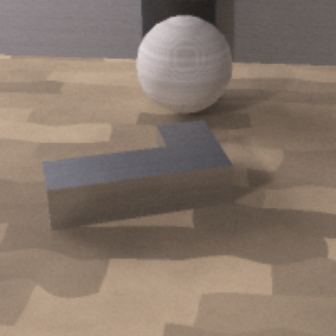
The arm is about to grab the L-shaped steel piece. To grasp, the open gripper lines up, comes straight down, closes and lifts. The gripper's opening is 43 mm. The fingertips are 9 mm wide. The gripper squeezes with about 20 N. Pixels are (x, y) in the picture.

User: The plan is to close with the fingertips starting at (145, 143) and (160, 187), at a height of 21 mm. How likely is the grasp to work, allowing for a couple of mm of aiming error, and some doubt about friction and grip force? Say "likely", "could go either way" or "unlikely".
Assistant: could go either way
